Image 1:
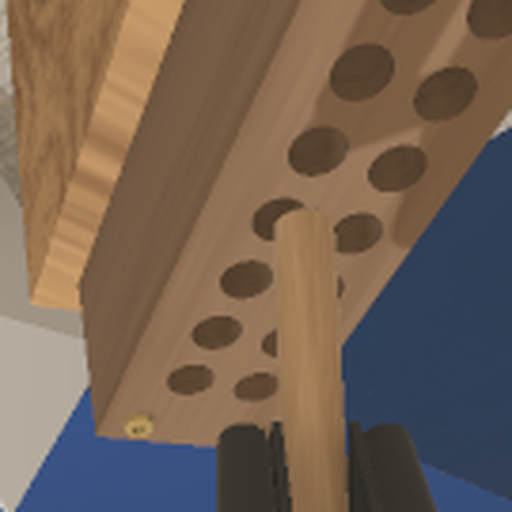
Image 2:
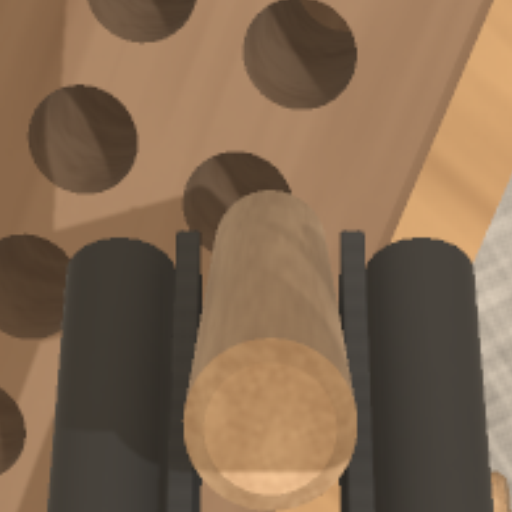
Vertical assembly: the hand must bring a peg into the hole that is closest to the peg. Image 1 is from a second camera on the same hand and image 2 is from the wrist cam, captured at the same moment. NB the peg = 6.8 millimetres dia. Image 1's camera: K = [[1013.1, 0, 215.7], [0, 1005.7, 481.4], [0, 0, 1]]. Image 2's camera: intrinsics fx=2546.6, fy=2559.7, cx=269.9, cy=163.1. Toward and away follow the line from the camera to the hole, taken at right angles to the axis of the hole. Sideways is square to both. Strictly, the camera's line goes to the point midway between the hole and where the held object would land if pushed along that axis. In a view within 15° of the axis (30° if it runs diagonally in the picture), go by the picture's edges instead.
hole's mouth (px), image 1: (318, 151)
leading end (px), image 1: (304, 221)
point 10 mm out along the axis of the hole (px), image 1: (336, 209)
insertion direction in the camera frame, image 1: [-0.16, -0.84, 0.52]
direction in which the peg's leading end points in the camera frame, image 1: [0.00, -0.93, 0.36]
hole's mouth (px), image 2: (238, 206)
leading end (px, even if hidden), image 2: (270, 244)
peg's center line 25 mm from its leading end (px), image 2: (270, 302)
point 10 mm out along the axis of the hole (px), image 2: (211, 251)
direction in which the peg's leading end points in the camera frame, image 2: [0.00, -0.09, 1.00]
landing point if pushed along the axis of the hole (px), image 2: (295, 197)
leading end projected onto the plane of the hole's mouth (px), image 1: (286, 160)
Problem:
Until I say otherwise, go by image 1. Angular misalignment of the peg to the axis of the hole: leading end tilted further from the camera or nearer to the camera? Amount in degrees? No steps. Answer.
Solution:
nearer, 7°
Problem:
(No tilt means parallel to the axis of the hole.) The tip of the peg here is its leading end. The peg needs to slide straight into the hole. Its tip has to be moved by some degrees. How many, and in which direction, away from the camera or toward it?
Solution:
7 degrees, away from the camera.
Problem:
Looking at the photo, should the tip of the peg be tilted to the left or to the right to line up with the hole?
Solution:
To the left.
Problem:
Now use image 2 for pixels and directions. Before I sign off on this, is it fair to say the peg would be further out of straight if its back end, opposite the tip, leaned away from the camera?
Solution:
No
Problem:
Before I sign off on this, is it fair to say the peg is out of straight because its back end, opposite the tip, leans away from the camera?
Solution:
No
